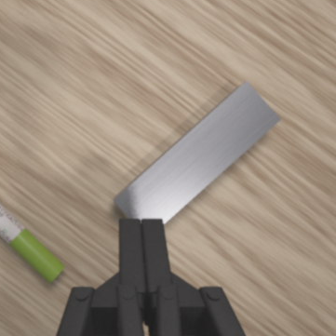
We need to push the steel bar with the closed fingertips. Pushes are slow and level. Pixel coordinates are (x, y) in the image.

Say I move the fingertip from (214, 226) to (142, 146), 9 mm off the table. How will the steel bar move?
It slides, and turns clockwise by about 50° (seen from above).
